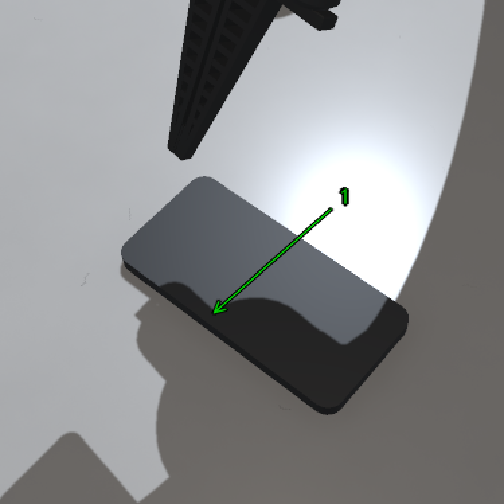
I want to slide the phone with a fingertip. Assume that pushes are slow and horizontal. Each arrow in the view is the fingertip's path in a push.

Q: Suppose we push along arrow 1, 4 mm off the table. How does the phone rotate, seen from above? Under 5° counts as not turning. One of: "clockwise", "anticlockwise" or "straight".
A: anticlockwise
